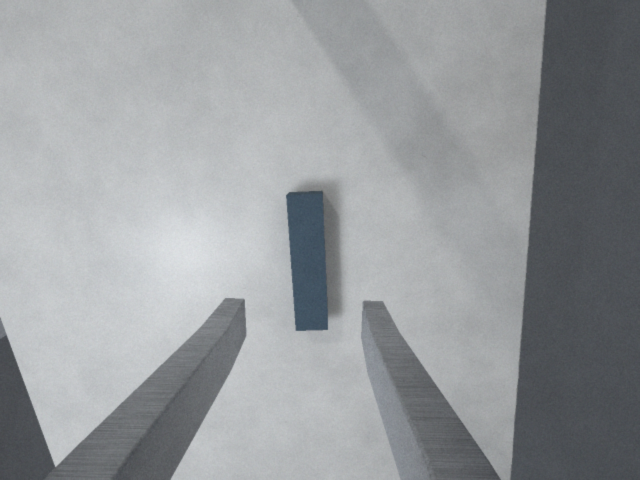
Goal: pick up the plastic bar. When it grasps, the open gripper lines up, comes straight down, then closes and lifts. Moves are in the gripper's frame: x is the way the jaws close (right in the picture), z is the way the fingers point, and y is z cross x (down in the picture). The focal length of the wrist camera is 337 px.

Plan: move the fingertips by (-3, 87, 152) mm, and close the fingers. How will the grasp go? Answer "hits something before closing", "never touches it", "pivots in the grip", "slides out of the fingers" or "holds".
holds

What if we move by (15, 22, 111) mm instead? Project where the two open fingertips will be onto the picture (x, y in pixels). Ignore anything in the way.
(296, 276) and (365, 277)

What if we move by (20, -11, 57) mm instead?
(296, 260) and (385, 261)

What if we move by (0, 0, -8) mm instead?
(241, 326) and (363, 329)

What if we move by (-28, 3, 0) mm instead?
(188, 321) and (303, 323)

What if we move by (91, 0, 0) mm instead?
(434, 321) and (552, 323)

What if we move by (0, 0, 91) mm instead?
(274, 258) and (349, 259)

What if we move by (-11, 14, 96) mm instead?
(261, 273) and (334, 274)

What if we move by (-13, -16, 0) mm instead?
(216, 286) and (335, 289)
